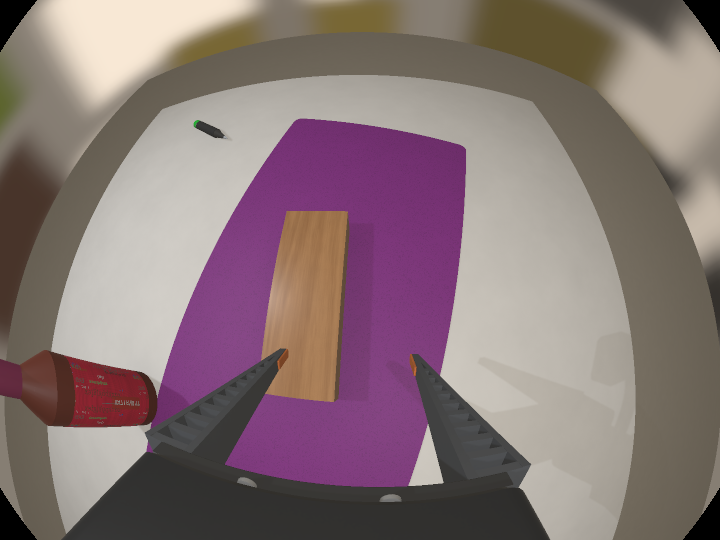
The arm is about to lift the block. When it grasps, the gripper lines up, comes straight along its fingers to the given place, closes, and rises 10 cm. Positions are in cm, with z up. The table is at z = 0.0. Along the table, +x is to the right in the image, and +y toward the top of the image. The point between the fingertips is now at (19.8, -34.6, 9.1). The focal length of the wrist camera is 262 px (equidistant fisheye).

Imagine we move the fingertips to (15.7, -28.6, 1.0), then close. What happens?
It's held firmly, and lifts cleanly.
